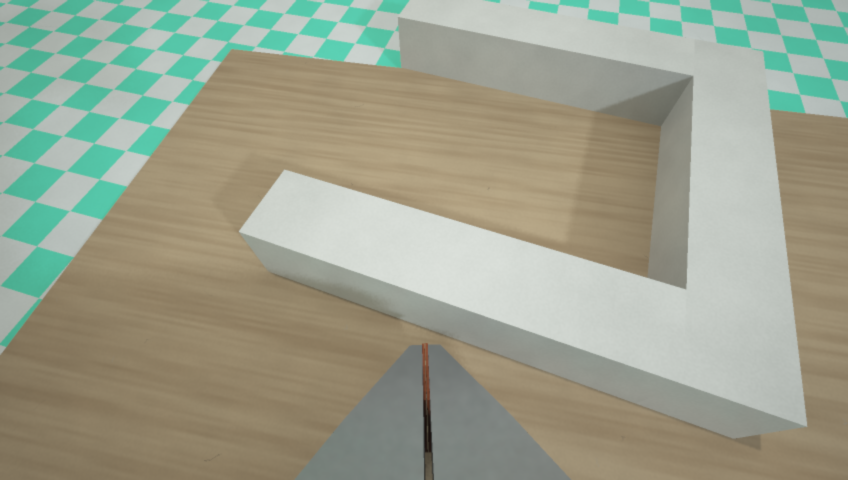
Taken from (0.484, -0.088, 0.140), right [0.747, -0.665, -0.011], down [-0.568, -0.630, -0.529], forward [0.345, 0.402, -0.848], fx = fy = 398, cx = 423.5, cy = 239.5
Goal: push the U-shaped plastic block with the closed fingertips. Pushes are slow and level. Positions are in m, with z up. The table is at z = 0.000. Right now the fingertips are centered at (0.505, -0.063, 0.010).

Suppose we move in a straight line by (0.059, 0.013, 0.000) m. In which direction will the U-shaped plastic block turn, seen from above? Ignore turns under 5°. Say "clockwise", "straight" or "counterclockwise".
straight

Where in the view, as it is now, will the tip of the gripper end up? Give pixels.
(517, 236)
